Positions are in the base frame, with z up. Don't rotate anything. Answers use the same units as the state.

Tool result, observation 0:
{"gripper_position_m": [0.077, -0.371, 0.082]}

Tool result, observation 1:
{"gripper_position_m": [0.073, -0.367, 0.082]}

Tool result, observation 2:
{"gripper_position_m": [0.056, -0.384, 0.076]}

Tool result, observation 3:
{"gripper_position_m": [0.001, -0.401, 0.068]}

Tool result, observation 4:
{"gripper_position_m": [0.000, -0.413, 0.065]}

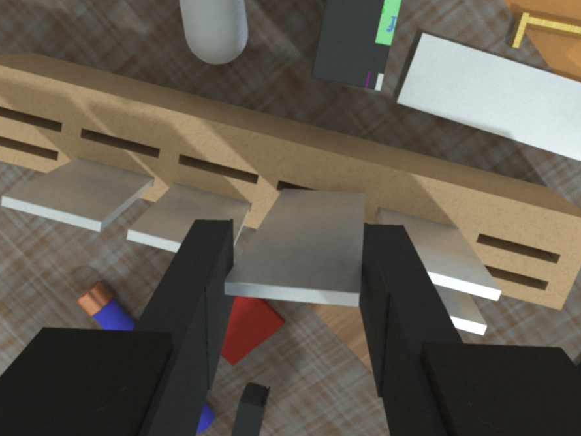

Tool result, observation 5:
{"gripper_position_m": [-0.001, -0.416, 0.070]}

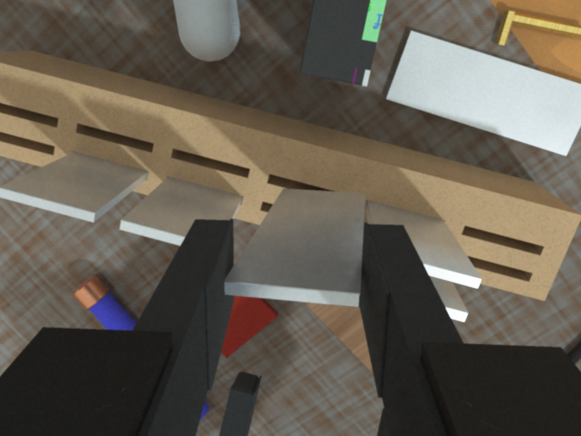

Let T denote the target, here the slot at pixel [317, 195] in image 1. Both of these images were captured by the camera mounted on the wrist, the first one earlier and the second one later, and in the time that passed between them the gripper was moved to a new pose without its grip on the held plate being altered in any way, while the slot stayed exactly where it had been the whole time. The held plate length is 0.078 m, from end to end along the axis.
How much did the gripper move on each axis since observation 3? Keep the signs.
[-0.002, -0.015, 0.002]
